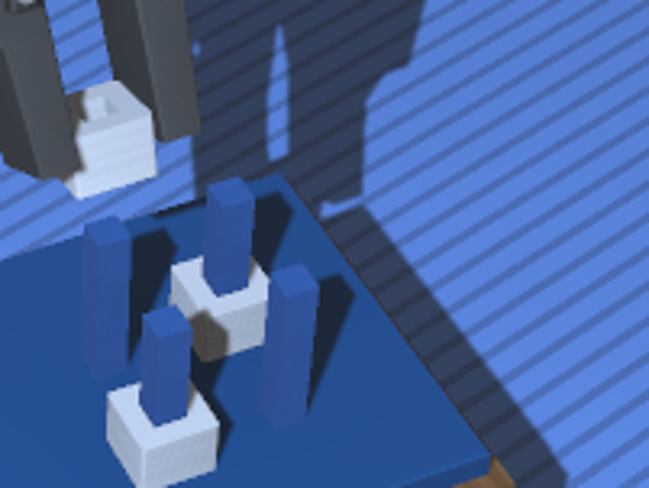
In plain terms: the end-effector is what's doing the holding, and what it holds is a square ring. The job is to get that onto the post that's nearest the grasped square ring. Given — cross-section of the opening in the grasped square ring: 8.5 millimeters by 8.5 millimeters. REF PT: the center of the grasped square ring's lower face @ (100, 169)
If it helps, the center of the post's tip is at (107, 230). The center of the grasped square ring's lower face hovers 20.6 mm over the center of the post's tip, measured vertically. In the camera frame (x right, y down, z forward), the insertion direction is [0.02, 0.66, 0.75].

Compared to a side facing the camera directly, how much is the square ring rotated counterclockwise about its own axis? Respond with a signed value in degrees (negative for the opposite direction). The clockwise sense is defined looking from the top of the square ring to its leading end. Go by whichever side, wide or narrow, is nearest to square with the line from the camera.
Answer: 21
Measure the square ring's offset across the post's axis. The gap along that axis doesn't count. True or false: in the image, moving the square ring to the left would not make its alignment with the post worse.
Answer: False
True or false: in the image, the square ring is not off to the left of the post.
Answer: False
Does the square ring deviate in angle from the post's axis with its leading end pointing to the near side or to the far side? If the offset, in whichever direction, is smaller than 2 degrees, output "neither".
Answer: near side
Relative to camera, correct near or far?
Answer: Far
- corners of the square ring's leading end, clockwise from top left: (43, 163), (122, 139), (159, 175), (78, 201)
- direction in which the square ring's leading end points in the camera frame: [0.12, 0.81, 0.57]
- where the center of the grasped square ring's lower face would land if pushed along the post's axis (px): (99, 238)
